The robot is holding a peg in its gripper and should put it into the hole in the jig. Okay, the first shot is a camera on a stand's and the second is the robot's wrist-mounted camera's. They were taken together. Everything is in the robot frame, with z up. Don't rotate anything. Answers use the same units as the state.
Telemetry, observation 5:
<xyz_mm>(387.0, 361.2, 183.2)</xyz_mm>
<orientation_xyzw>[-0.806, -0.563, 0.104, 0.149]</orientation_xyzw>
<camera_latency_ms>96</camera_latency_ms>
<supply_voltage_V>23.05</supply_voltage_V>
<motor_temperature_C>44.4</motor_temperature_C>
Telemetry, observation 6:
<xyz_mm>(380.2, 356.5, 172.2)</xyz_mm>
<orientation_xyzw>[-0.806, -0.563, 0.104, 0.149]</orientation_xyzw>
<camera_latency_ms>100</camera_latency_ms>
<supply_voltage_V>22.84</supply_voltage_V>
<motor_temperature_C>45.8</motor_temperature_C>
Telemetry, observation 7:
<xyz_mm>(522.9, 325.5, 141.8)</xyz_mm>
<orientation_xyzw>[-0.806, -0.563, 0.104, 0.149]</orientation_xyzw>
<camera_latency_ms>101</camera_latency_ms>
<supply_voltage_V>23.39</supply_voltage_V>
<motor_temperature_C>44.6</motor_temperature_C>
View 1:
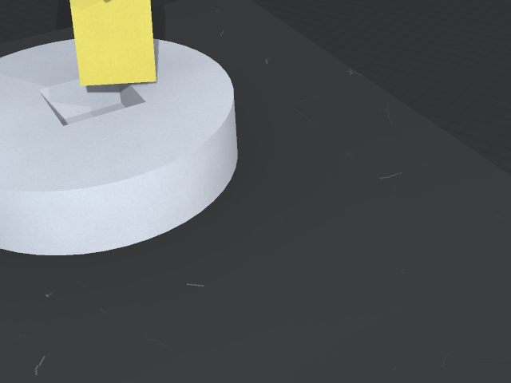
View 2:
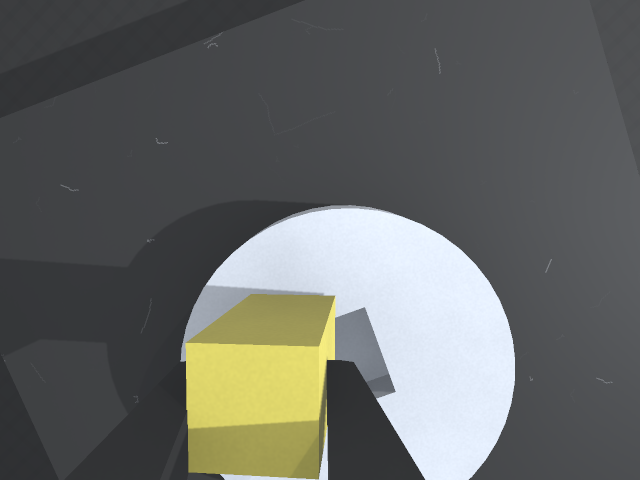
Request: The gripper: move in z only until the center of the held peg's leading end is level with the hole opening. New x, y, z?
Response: (522.9, 325.5, 140.0)
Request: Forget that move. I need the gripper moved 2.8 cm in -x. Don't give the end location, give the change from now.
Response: (-28.0, 0.0, 0.0)
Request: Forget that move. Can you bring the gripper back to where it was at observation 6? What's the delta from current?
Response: (-142.7, 31.0, 30.4)
